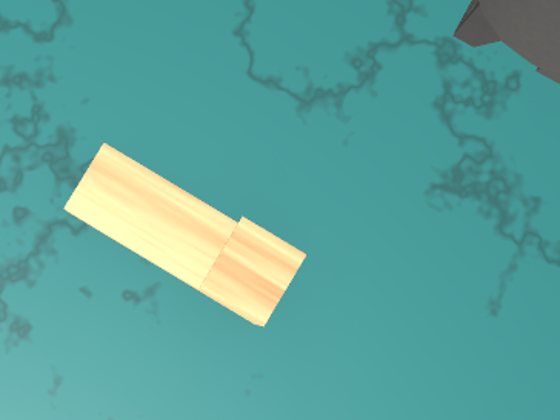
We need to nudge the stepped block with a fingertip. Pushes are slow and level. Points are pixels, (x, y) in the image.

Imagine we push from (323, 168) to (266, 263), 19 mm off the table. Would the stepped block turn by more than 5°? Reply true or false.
true
